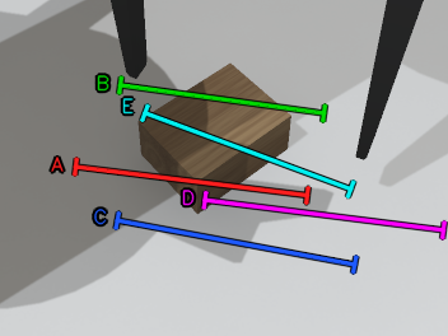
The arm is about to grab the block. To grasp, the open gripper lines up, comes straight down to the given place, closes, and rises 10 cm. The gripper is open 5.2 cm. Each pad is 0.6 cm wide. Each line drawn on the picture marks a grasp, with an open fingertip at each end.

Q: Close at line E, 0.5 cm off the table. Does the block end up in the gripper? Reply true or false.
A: true
